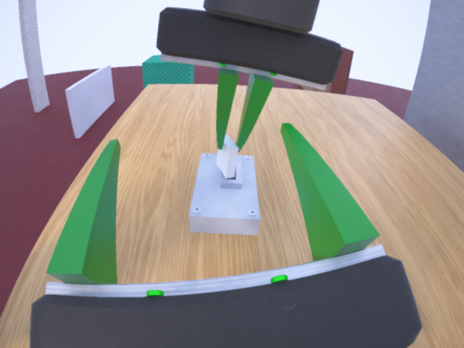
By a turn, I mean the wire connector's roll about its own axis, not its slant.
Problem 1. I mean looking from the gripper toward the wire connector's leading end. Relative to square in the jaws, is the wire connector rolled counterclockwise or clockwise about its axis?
counterclockwise
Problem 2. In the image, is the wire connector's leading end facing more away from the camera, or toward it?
away
